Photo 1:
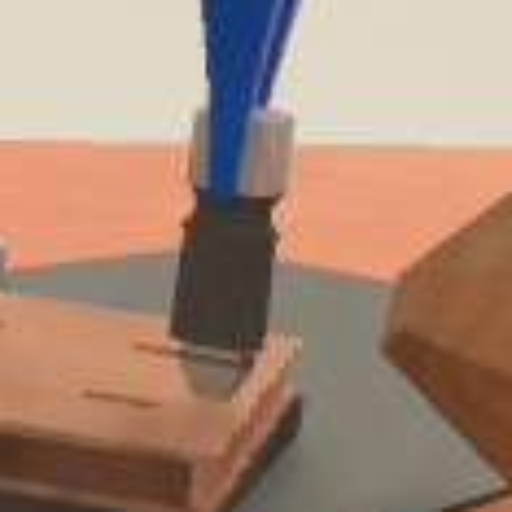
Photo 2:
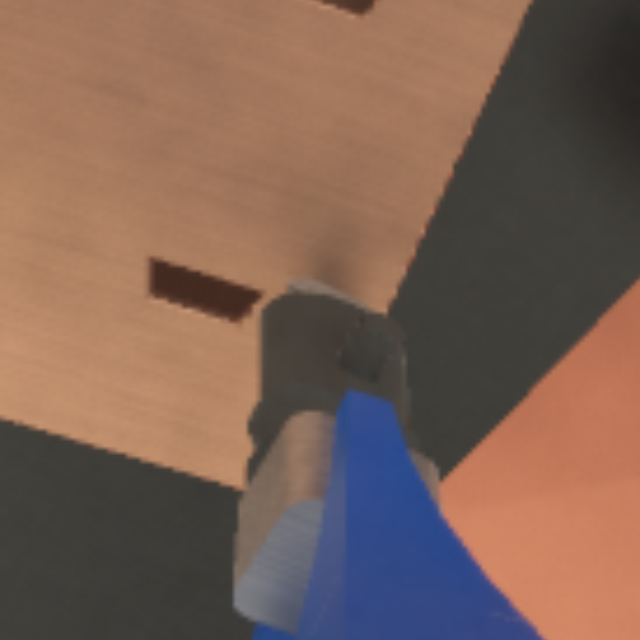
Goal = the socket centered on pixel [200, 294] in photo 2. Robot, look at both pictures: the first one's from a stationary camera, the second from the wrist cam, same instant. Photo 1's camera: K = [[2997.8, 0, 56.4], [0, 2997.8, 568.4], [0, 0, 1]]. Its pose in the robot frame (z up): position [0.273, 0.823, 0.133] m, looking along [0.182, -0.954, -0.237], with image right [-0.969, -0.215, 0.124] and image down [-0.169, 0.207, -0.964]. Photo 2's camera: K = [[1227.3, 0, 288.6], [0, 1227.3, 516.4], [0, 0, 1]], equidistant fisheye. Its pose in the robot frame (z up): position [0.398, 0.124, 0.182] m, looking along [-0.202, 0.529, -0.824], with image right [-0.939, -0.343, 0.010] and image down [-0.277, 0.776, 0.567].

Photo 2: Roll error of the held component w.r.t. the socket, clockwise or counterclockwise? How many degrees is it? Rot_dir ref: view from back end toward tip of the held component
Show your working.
Across its tip, its midline runs from (305, 285) to (358, 309)
Matched to the socket, that would run from (303, 288) to (359, 306)
So it's rolled about 7° clockwise
So: Clockwise, 7 deg

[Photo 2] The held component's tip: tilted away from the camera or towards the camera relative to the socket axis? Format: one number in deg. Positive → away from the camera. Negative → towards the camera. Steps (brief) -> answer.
If it were straight, the held component would be seen about 28° from end-on
It's seen about 28° from end-on
Its back end leans 28 - 28 = 0°
So: 0

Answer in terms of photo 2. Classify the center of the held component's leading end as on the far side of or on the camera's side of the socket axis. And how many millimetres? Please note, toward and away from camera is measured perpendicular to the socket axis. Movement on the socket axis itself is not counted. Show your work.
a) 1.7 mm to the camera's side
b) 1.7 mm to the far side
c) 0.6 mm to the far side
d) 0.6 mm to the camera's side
Photo 2: tip at (331, 297), socket at (200, 294)
Photo 1: tip at (208, 397), socket at (121, 399)
Let g be the gap along the axis, d the offset away from photo 2's camera, and s the offset to the right in photo 2
s ≈ 19.0 mm
In photo 2 it looks -2.6 mm out along the axis: 0.48 g + 0.87 d - 0.1 s = -2.6
In photo 1 it looks 2.6 mm out along the axis: 0.97 g - 0.25 d + 0.03 s = 2.6
Solving: g = 1.7 mm, d = -1.7 mm
So: a
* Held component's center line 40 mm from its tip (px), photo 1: (232, 215)
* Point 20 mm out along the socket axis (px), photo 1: (132, 309)
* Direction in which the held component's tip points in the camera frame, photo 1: [-0.11, 0.95, 0.30]
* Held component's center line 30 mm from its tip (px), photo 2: (335, 411)
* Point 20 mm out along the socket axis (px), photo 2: (189, 365)
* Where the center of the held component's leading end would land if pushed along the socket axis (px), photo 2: (331, 291)
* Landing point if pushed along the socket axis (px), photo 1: (207, 405)
